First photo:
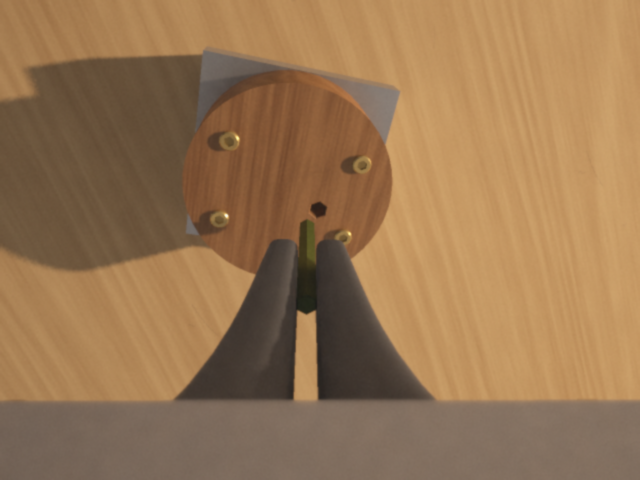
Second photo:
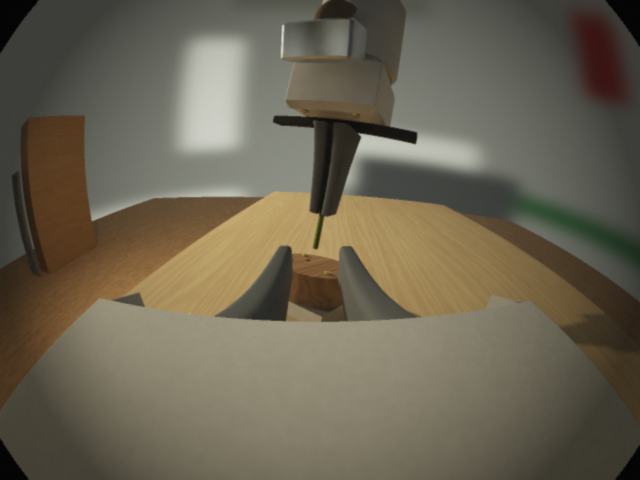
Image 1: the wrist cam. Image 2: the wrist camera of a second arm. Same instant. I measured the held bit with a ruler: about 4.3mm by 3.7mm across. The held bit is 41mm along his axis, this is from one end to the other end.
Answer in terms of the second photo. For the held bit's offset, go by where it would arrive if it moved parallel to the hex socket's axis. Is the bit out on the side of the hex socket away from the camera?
No

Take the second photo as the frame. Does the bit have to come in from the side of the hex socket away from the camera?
No

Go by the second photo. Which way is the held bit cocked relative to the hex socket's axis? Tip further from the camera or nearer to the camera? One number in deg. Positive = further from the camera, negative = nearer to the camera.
7

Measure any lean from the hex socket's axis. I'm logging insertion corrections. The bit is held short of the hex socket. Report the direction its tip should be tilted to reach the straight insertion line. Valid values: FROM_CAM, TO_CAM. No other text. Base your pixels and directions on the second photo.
TO_CAM

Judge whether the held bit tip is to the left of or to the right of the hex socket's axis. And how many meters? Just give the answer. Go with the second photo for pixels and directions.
right, 0.0034 m

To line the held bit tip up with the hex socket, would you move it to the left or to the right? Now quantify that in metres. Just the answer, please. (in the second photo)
left, 0.0034 m

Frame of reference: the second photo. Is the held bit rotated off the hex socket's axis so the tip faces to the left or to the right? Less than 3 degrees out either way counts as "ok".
ok

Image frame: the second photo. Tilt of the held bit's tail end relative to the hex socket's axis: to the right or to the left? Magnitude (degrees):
right, 1 degree
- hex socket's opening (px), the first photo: (317, 210)
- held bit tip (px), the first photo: (307, 226)
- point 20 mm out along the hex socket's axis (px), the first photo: (324, 244)
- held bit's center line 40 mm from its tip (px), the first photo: (306, 302)
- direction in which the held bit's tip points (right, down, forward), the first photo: [-0.02, -0.37, 0.93]
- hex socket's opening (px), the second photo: (308, 260)
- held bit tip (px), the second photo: (315, 248)
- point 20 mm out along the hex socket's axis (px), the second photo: (313, 234)
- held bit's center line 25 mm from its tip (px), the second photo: (321, 216)
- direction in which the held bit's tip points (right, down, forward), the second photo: [-0.19, 0.93, 0.31]
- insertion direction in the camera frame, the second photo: [-0.17, 0.97, 0.19]
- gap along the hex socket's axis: 0.0101 m
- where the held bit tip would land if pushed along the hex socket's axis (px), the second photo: (313, 261)
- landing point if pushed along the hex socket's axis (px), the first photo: (304, 210)

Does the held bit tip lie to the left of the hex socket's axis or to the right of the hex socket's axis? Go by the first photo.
left

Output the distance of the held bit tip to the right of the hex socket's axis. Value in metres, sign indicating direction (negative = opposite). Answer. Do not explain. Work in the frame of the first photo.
-0.0036
